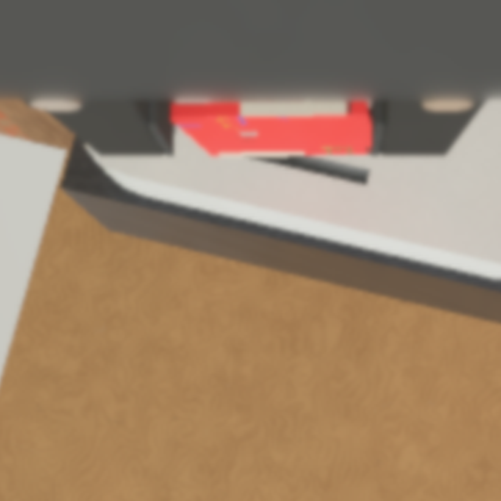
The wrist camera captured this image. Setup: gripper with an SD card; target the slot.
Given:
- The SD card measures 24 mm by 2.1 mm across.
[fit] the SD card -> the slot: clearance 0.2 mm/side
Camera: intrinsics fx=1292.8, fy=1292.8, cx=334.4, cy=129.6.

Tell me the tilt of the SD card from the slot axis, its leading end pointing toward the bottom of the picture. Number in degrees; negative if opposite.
-4
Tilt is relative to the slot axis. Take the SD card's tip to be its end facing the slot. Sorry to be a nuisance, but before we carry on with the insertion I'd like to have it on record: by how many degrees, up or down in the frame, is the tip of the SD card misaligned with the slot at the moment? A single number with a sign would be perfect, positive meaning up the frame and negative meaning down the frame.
+4°
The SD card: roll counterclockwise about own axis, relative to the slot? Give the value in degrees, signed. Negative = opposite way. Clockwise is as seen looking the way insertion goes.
13
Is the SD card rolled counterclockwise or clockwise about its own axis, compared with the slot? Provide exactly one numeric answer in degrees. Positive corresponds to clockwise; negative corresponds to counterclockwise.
-13
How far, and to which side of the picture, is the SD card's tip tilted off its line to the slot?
4° to the right
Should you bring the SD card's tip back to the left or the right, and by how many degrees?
The left, 4°
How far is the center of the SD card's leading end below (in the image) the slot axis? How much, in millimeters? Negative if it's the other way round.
0.3
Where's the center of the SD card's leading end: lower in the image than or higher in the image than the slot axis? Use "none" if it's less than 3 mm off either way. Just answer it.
none
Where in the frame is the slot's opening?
x=289, y=159
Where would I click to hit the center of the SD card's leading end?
x=294, y=148
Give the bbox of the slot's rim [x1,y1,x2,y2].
[209, 132, 370, 185]
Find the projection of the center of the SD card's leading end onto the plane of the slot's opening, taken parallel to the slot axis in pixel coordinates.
x=295, y=161
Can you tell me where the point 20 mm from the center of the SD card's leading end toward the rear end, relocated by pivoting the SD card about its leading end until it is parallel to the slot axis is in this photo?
x=289, y=116
